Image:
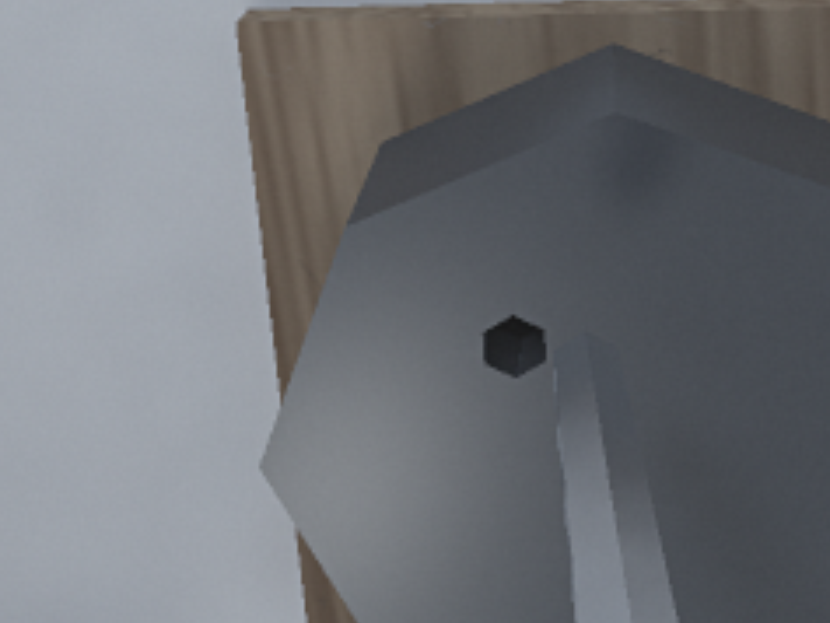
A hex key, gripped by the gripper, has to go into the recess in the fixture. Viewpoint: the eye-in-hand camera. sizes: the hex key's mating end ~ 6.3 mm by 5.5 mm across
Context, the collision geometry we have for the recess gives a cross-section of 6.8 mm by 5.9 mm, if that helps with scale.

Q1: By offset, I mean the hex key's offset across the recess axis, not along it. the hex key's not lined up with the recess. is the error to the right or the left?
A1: to the right

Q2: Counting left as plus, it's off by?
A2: -6.4 mm

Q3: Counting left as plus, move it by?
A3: 6.4 mm

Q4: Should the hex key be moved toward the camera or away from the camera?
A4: away from the camera

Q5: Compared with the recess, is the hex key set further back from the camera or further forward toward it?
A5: Further forward

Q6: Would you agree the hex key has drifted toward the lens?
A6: Yes

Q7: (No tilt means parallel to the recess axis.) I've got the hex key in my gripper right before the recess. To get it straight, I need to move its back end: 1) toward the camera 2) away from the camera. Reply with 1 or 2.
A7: 2

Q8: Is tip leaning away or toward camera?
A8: away

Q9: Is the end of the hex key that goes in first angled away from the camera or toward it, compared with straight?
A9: away

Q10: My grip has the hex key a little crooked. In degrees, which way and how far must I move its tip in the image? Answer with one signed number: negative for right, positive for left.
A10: -4°

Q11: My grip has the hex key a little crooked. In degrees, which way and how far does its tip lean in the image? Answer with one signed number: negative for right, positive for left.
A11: 4°
